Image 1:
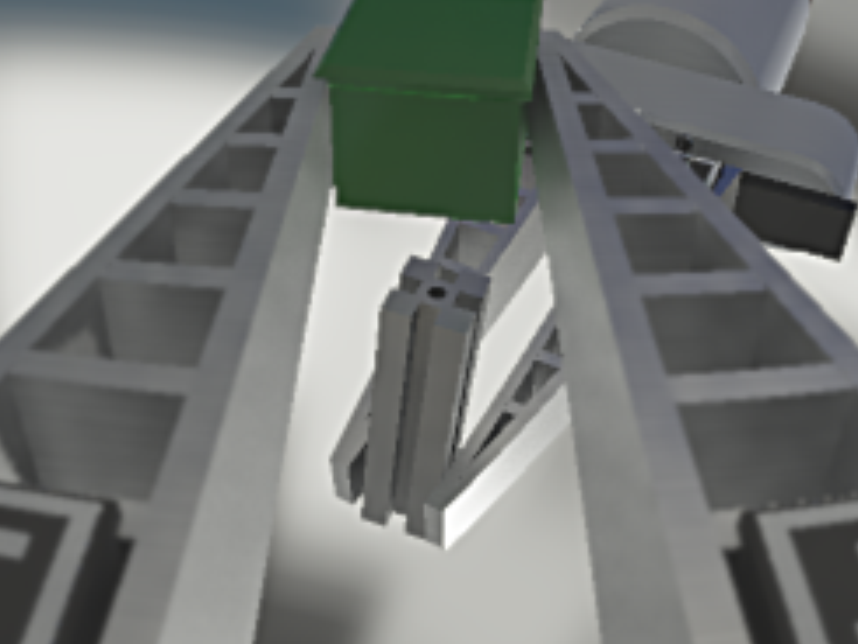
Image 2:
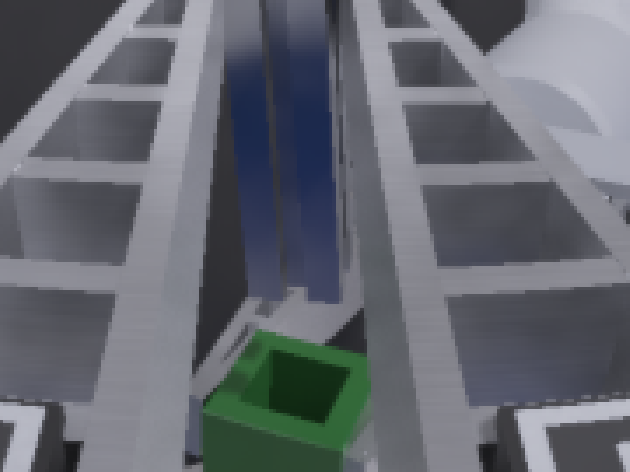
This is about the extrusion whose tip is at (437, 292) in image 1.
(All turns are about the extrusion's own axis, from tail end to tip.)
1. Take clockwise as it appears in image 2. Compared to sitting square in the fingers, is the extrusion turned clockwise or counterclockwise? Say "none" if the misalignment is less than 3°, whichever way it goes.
clockwise

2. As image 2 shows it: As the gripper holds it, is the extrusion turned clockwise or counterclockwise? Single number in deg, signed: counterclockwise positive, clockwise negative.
-10.9

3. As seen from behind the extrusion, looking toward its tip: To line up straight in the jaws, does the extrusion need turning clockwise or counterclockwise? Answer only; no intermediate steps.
counterclockwise

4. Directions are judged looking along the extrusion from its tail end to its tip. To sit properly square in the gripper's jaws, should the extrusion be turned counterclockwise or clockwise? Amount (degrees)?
counterclockwise, 10.9°
